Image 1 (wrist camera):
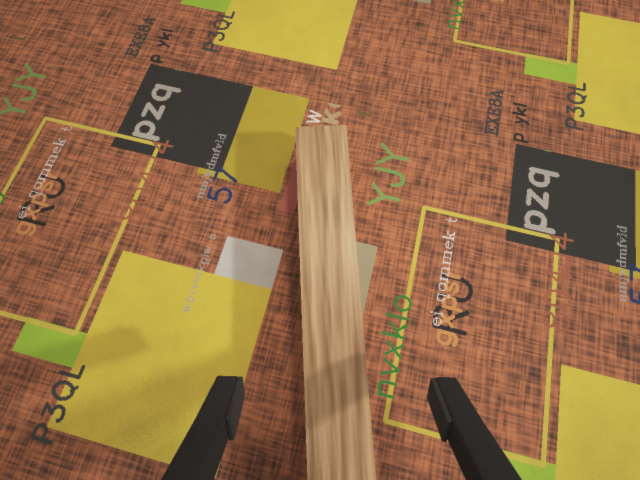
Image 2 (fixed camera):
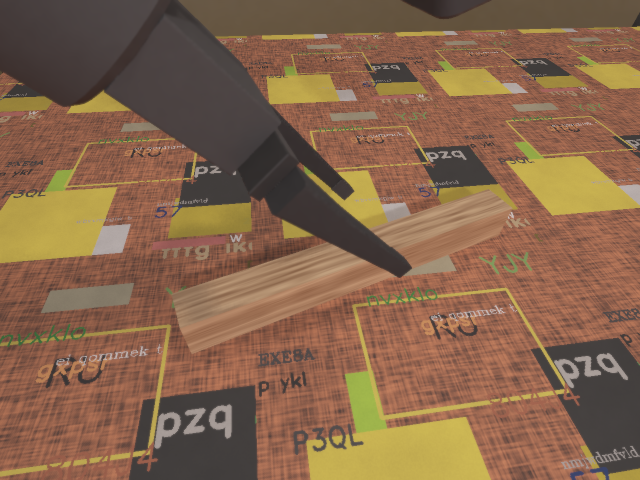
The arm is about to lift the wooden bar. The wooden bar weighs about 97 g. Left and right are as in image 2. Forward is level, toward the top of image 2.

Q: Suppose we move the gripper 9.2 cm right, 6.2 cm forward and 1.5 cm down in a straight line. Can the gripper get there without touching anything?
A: Yes
